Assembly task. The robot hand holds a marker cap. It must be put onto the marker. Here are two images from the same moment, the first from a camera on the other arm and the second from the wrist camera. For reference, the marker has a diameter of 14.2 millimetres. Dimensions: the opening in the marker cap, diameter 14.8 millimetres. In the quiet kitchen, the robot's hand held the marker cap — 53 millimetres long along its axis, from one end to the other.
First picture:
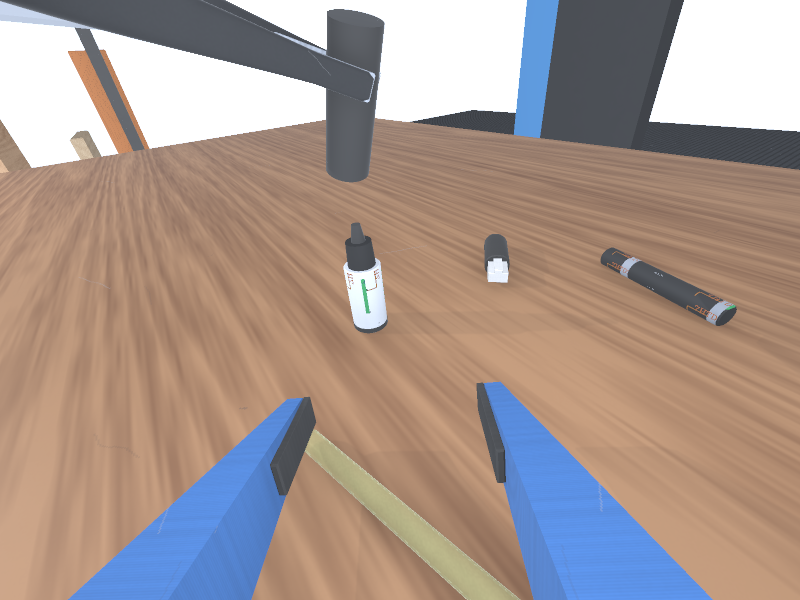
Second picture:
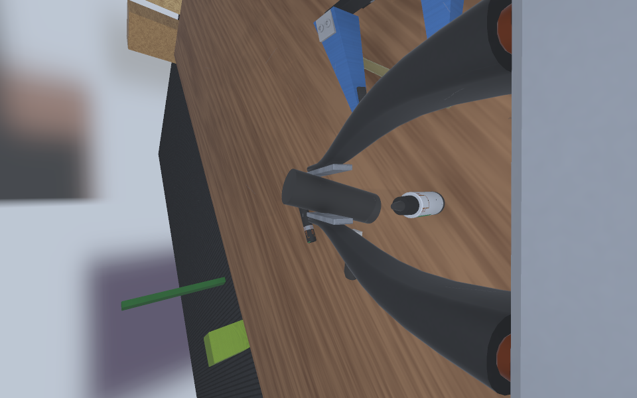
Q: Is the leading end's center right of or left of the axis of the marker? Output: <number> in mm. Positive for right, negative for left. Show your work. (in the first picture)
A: Leading end at [347, 170], marker at [355, 224]
Gap along the axis ≈ 24.3 mm
Pushed straight on, it lands at [355, 224]
Its miss has a component of 0.4 px right
Scale that way ≈ 2.14 px/mm
Offset = 0.4 / 2.14 = 0.2 mm
Final answer: 0.2
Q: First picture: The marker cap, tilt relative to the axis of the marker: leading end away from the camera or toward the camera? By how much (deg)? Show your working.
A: If it were straight, the marker cap would be seen about 77° from end-on
It's seen about 60° from end-on
Its rear end leans 77 - 60 = 17° toward the camera, so its leading end points away from the camera
Final answer: away, 17°
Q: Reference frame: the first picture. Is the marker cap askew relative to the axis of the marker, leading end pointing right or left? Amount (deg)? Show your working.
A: Leading end at [347, 170]
50 mm back along its center line: [355, 28]
If it were straight, that would be at [324, 22]
The difference has a component of 28.6 px right
At about 2.99 px/mm, that's 28.6 / 2.99 = 9.6 mm
Its rear end leans asin(9.6 / 50) = 11° that way, so its leading end points left
Final answer: left, 11°
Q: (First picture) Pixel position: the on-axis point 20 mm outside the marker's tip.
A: [348, 180]
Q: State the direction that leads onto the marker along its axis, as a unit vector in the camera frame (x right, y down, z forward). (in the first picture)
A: [0.08, 0.82, 0.56]
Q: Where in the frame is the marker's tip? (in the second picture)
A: [393, 206]
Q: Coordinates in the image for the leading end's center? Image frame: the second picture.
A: [370, 208]
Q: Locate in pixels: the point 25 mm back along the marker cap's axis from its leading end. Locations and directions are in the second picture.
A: [335, 199]
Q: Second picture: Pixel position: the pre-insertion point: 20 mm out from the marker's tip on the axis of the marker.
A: [375, 208]
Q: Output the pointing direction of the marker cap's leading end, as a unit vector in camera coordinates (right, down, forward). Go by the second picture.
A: [0.87, 0.23, 0.44]
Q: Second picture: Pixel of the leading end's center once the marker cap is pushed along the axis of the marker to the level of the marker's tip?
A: [393, 206]
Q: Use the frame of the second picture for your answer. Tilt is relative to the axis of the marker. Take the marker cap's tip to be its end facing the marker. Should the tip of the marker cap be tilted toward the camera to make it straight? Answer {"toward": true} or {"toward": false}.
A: {"toward": false}
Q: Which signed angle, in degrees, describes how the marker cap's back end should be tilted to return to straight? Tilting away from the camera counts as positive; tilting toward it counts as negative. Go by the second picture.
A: -13°
